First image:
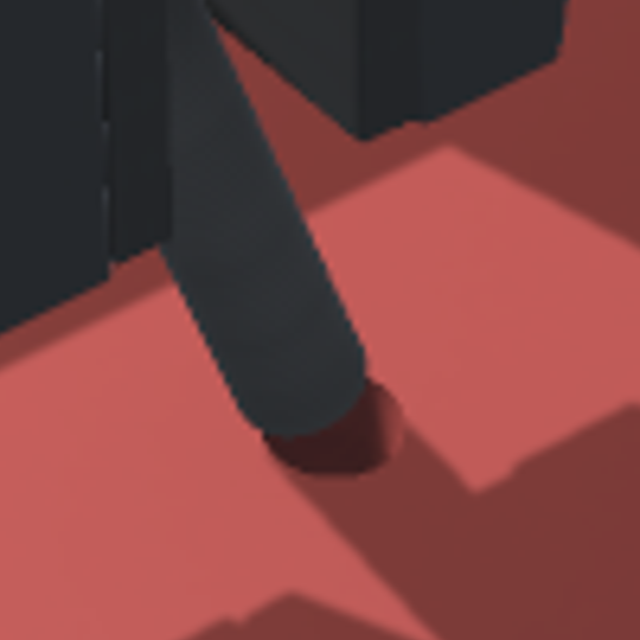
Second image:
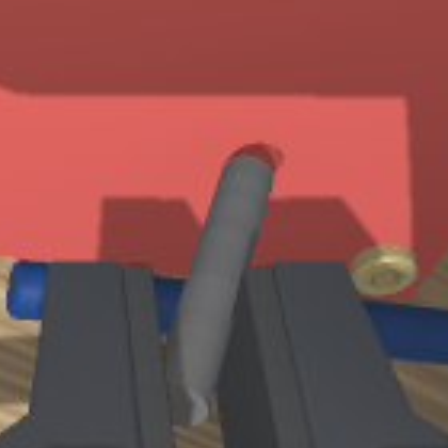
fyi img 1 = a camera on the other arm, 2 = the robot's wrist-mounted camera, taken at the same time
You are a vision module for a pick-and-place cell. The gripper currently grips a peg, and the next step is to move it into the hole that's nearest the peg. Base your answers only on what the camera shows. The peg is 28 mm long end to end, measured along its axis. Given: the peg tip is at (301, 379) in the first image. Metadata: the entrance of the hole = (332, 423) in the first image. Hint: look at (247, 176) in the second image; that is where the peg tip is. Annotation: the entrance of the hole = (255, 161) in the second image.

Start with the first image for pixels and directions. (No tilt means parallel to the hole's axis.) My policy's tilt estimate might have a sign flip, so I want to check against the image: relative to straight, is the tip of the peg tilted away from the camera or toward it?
The tip is tilted away from the camera.
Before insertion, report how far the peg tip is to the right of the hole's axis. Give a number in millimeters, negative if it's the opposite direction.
-1.2
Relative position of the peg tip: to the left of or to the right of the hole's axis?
left
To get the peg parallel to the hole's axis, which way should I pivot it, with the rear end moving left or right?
right
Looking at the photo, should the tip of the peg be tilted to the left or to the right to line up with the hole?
To the left.
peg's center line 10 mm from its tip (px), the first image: (216, 201)
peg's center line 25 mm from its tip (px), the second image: (186, 376)
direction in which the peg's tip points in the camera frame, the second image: [0.34, -0.69, 0.64]
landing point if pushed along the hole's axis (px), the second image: (244, 157)
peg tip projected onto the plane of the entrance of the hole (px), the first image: (297, 426)
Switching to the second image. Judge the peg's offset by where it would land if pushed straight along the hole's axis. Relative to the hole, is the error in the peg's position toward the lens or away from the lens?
Toward the lens
